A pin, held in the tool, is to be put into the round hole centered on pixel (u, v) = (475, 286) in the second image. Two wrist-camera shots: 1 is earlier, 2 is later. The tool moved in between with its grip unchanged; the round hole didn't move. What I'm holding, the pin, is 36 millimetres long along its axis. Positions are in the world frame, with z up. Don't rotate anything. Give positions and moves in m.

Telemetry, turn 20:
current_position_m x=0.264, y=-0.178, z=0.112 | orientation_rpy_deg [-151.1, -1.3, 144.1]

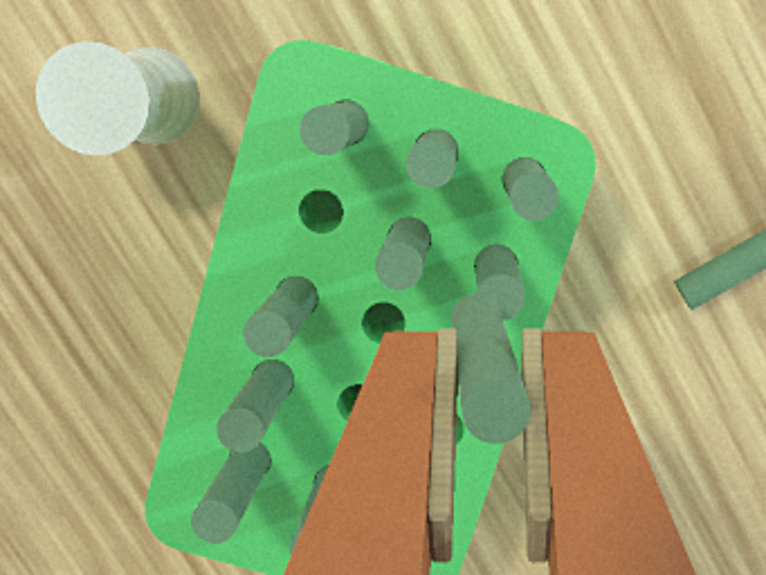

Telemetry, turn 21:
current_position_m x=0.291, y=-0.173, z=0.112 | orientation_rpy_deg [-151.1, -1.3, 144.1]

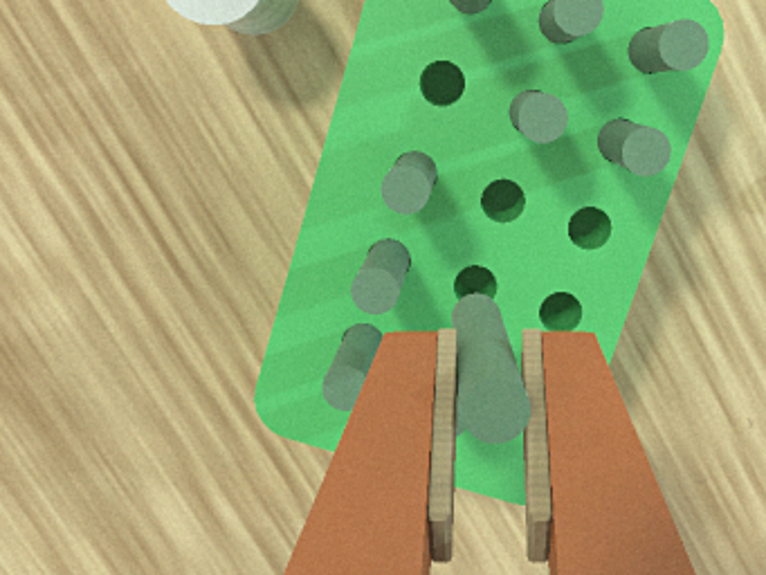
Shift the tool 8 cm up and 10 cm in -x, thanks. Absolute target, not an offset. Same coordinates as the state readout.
x=0.191, y=-0.173, z=0.192
